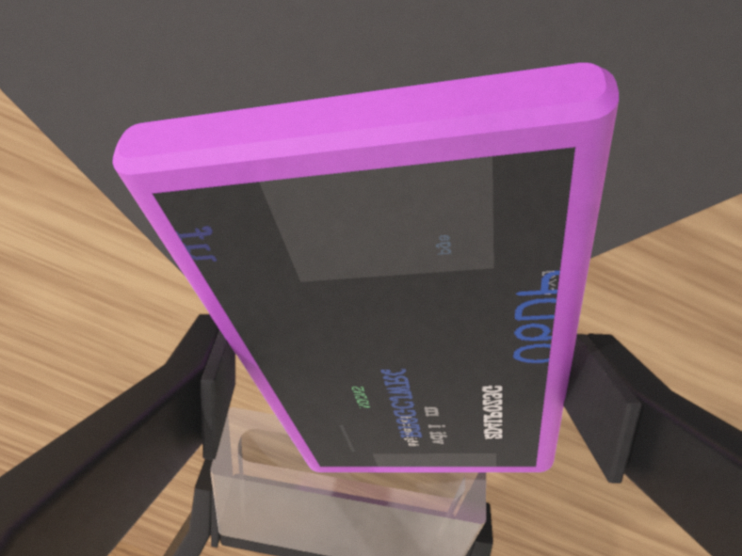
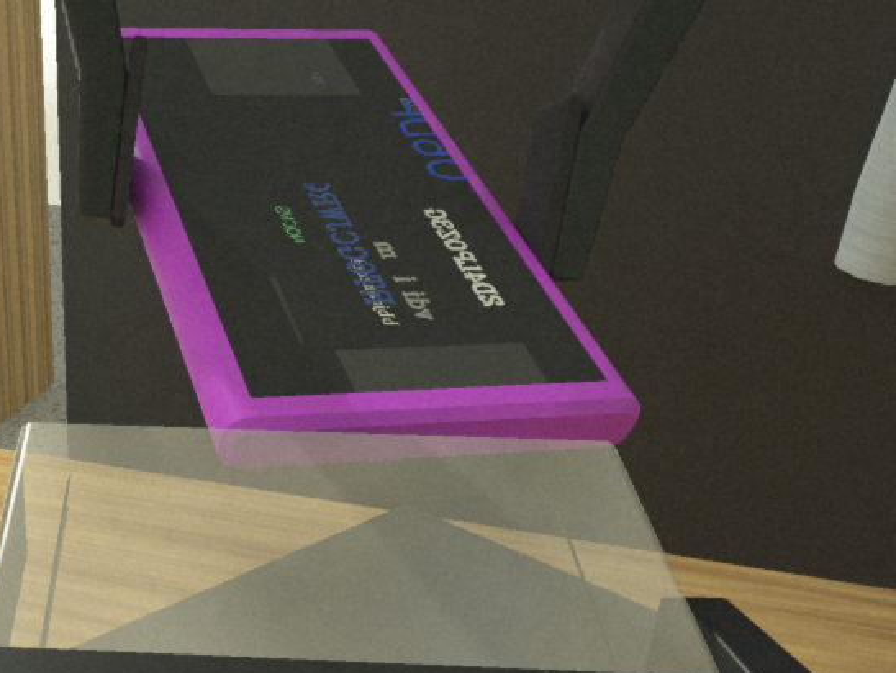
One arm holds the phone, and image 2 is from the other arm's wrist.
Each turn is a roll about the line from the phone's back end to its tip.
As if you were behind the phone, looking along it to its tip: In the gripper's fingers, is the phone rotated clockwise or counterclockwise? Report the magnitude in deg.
1.1 degrees clockwise

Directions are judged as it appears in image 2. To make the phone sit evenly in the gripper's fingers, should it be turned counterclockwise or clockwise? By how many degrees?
1.1 degrees clockwise
